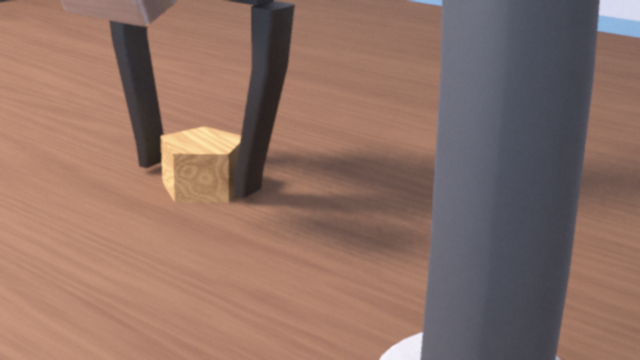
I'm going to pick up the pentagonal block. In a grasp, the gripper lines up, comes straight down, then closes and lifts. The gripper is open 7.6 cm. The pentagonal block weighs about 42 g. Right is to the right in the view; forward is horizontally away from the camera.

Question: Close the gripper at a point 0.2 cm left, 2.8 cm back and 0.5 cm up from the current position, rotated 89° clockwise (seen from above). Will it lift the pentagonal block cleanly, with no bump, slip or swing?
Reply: No.
